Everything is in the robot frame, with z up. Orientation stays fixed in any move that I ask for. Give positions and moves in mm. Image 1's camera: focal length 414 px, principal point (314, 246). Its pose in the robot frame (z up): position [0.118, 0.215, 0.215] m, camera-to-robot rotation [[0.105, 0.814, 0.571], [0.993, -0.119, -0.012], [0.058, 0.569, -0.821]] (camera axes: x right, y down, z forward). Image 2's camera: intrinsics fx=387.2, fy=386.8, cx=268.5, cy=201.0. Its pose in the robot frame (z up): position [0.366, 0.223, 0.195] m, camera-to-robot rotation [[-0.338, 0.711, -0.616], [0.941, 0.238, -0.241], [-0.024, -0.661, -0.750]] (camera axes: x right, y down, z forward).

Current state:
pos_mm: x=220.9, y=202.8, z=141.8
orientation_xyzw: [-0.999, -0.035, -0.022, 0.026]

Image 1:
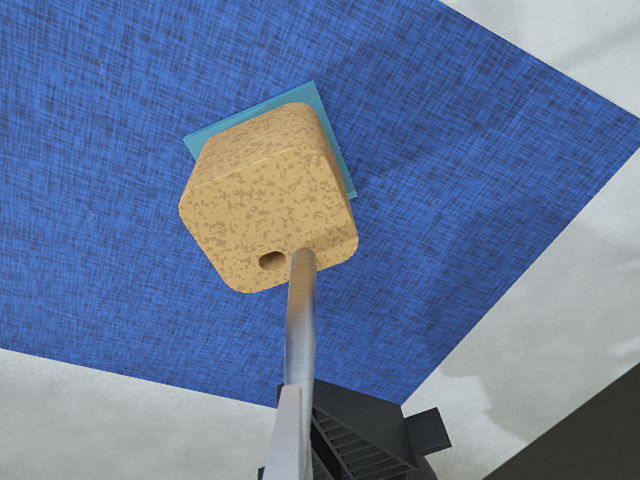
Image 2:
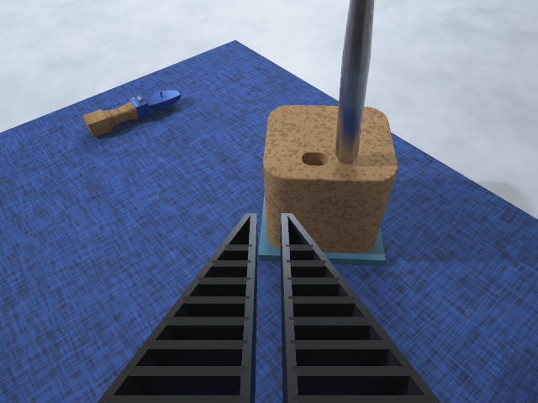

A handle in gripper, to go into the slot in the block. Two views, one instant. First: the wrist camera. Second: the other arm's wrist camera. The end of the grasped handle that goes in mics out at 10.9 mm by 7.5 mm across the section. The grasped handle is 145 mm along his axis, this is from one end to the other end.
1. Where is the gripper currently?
x=220.9, y=202.8, z=141.8

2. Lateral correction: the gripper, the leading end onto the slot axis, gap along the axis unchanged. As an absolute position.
x=224.0, y=188.3, z=141.8
